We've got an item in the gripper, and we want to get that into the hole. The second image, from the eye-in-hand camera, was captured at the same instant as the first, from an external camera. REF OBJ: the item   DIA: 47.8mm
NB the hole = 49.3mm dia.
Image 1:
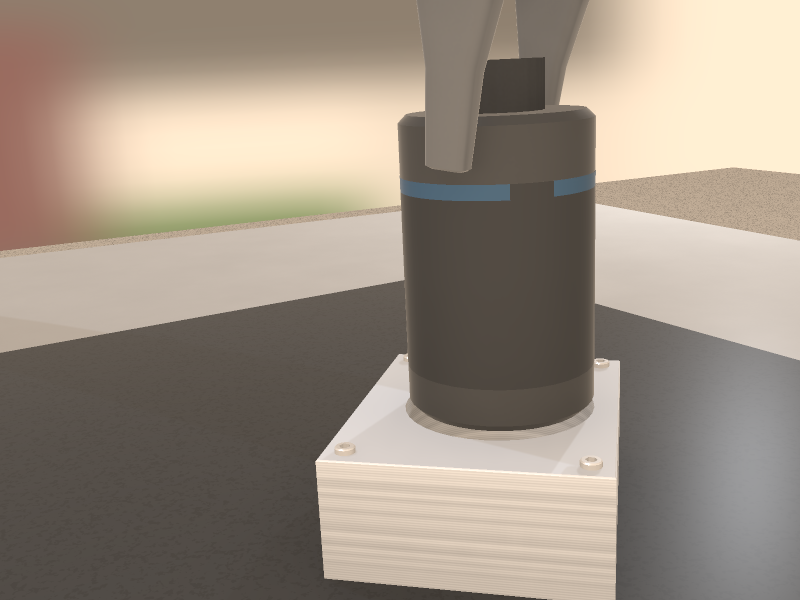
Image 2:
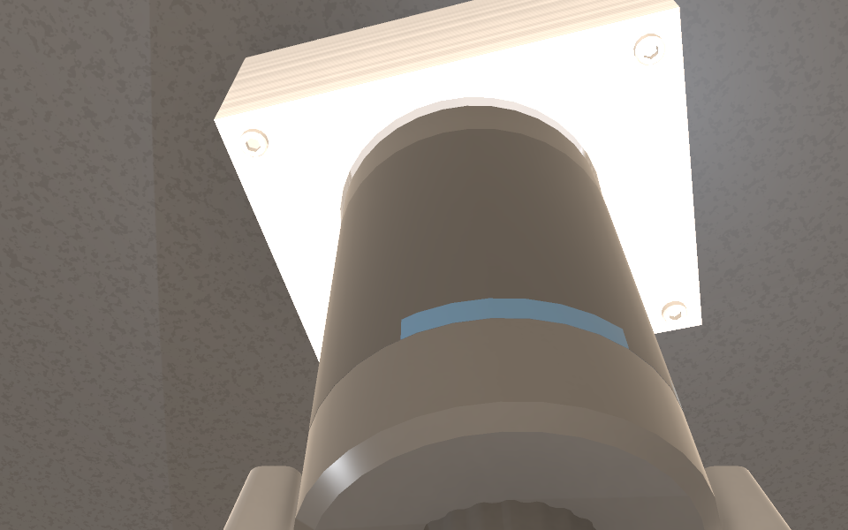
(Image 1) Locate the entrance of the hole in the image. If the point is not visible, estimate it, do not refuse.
(498, 403)

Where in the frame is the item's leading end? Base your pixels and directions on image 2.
(471, 220)

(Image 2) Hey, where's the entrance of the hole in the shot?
(470, 219)

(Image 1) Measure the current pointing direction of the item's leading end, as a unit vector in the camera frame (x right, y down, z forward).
[0.05, 0.97, 0.25]

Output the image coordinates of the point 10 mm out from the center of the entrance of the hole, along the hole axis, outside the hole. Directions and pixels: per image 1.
(498, 367)

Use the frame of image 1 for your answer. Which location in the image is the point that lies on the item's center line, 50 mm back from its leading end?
(497, 209)

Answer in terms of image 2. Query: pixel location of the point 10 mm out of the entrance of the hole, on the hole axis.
(473, 248)

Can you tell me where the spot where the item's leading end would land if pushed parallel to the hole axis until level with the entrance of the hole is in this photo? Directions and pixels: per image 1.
(500, 403)

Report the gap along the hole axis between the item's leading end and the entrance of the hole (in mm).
1.4 mm

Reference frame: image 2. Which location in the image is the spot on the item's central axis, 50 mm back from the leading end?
(490, 413)

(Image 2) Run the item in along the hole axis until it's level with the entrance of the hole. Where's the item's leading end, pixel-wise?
(471, 216)

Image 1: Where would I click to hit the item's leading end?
(500, 398)

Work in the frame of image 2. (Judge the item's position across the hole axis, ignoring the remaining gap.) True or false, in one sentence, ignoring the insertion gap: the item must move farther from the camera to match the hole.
True, it must move farther from the camera.

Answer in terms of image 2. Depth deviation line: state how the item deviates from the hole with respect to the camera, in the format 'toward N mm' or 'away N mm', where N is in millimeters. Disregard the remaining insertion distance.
toward 0.6 mm
